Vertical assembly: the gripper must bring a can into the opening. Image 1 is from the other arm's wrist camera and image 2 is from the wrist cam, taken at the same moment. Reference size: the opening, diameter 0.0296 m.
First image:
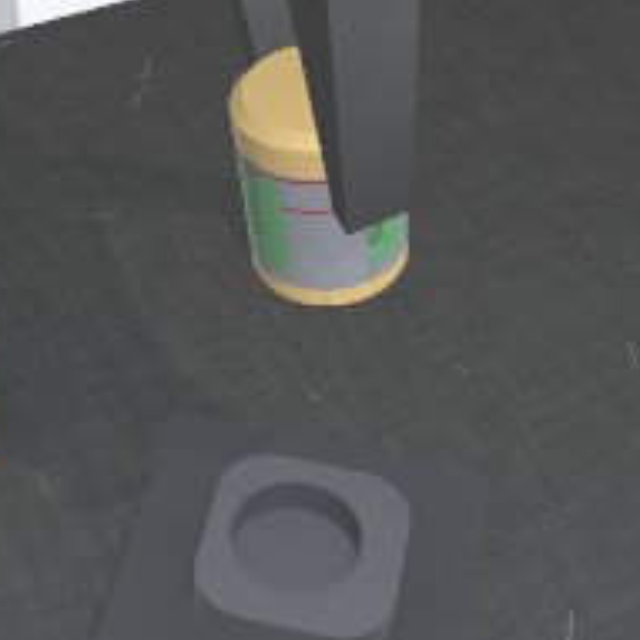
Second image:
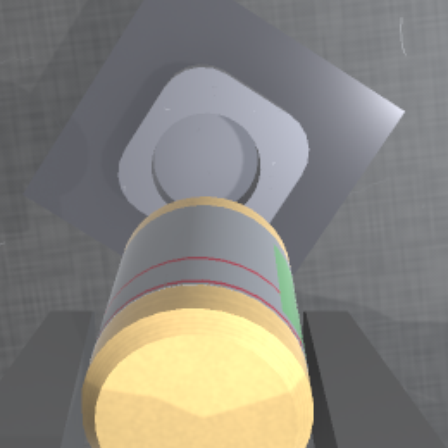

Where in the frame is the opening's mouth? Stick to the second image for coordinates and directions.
(206, 167)
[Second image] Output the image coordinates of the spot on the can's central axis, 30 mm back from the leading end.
(197, 388)
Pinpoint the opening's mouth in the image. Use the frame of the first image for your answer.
(296, 536)
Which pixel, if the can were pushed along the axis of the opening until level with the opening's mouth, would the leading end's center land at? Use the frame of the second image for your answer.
(203, 167)
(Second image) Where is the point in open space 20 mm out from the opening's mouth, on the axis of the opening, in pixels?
(206, 183)
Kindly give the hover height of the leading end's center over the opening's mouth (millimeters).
83 mm
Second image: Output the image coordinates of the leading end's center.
(205, 269)
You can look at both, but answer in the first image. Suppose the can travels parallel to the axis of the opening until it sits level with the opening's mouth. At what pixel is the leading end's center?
(295, 533)
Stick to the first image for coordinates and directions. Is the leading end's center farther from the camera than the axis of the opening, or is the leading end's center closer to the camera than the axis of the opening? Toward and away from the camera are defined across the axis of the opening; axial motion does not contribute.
farther
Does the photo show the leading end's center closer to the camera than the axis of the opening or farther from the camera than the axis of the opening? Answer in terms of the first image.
farther
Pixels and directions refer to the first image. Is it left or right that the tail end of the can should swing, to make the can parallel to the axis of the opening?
right
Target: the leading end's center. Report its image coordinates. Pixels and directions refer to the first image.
(330, 257)
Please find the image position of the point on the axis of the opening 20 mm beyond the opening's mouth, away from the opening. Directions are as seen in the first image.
(303, 482)
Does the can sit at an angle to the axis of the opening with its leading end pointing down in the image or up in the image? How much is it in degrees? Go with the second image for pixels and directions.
up, 8°
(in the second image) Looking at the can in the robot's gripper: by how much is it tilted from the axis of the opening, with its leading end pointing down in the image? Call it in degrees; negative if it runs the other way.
-8
